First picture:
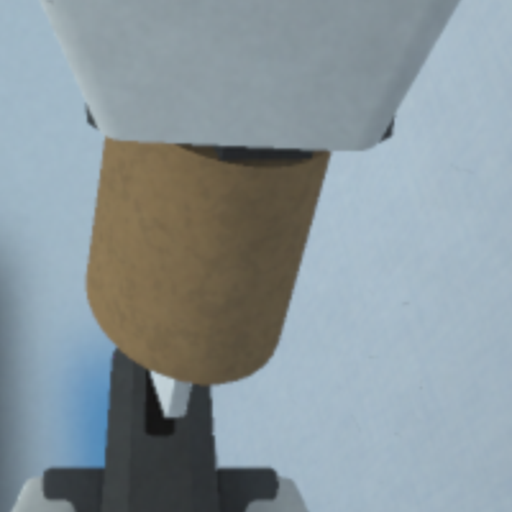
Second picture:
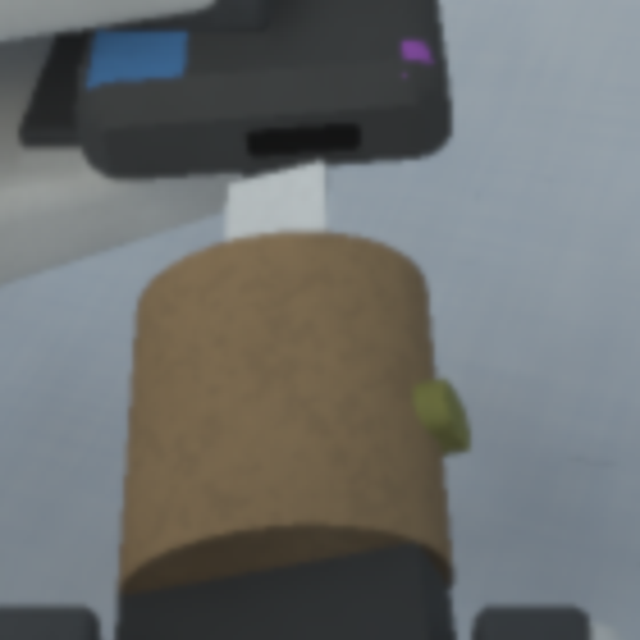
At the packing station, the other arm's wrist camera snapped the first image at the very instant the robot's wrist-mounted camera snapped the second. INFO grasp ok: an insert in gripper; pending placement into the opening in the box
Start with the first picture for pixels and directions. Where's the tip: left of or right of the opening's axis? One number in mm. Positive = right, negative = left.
0.4

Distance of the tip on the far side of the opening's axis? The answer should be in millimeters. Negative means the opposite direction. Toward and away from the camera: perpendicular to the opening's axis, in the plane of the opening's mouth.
-1.7

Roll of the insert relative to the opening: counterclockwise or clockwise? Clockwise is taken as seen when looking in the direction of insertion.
Counterclockwise

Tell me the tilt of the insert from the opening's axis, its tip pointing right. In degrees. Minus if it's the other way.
-8
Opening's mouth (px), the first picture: (159, 400)
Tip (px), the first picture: (164, 386)
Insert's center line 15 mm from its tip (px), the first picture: (192, 250)
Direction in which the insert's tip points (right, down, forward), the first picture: [-0.15, 0.87, 0.47]
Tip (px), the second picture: (279, 179)
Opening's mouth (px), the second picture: (303, 140)
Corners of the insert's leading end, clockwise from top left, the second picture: (227, 184), (324, 160), (332, 174), (236, 198)
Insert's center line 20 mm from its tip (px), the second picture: (282, 443)
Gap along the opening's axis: 3.4 mm
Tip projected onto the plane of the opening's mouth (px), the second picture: (279, 146)
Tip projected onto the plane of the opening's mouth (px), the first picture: (164, 414)
